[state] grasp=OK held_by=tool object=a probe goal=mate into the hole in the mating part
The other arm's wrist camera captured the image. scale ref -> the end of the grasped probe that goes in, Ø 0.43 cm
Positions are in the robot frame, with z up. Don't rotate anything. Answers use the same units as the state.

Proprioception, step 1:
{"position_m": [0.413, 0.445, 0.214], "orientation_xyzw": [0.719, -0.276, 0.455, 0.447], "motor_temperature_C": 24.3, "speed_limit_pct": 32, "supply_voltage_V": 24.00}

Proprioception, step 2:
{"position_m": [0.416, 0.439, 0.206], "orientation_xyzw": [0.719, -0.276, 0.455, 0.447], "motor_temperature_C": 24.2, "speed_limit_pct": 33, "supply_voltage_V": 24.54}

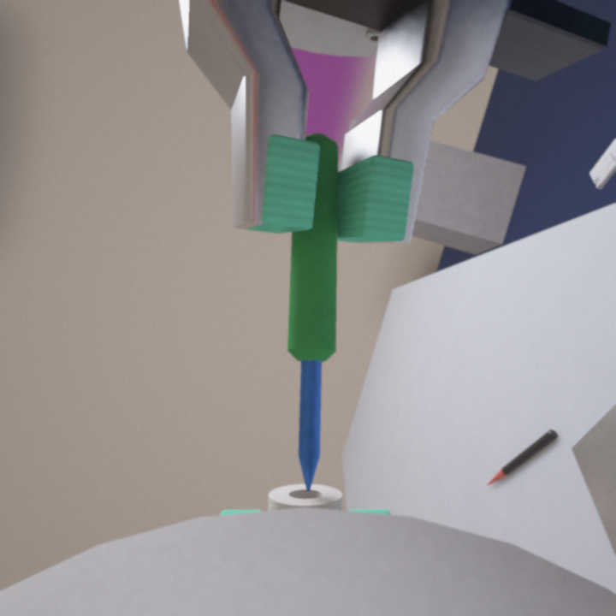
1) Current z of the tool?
0.206 m
